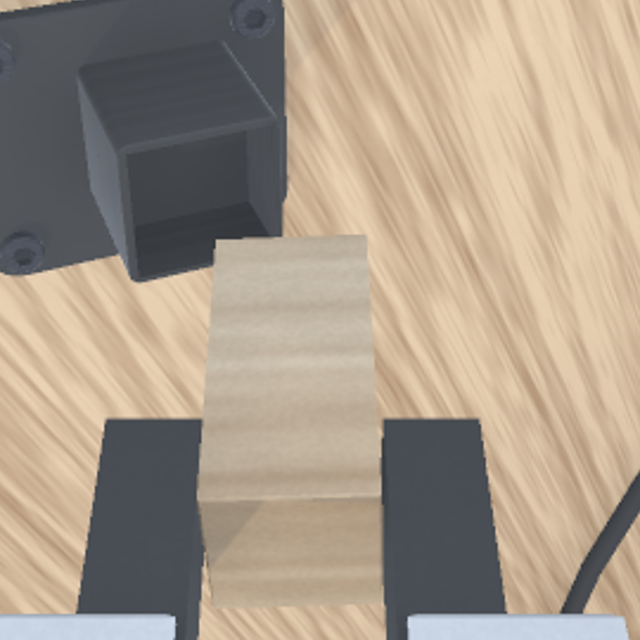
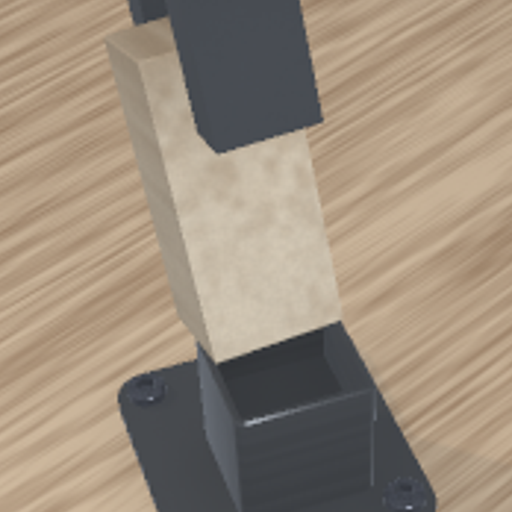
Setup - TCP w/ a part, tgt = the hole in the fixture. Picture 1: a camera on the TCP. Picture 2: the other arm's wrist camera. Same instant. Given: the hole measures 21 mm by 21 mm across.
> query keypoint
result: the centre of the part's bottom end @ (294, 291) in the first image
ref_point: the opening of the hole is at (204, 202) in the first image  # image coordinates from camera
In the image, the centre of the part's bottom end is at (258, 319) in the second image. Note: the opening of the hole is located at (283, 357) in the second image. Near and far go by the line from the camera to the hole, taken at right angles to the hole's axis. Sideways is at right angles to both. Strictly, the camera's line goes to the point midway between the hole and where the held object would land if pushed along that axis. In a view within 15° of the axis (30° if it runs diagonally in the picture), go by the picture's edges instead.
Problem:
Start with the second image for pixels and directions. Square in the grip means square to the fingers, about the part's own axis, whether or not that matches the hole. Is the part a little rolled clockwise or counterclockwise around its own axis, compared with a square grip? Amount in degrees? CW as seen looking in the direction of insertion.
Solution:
counterclockwise, 3°
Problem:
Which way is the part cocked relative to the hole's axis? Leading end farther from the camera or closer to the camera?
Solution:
closer
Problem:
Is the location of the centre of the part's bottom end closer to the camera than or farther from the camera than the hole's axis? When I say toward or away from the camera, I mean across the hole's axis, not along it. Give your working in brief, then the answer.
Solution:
The second image: leading end at (258, 319), hole at (283, 357)
The first image: leading end at (294, 291), hole at (204, 202)
Let g be the gap along the axis, d the offset away from the second image's camera, and s the offset to the right in the second image
s ≈ -3.4 mm
In the second image it looks 5.8 mm out along the axis: 0.71 g + 0.7 d + 0.01 s = 5.8
In the first image it looks 16.4 mm out along the axis: 0.6 g - 0.48 d - 0.63 s = 16.4
Solving: g = 16.8 mm, d = -8.7 mm
Final answer: closer
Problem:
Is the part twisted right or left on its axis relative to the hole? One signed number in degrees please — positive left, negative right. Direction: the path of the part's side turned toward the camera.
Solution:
-3
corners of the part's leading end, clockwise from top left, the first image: (215, 238), (366, 232), (368, 341), (228, 346)
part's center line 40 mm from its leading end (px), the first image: (293, 528)
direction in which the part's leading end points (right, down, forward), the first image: [0.00, -0.64, 0.77]
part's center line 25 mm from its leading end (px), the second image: (220, 159)
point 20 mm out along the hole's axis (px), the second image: (278, 262)
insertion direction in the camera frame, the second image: [0.05, 0.65, 0.76]
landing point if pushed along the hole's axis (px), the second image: (263, 397)
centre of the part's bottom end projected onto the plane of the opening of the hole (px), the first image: (255, 225)
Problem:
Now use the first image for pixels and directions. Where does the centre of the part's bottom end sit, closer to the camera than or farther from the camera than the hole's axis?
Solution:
farther
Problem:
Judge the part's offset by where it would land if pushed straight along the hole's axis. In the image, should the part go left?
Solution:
Yes
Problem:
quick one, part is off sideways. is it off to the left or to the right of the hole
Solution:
to the right
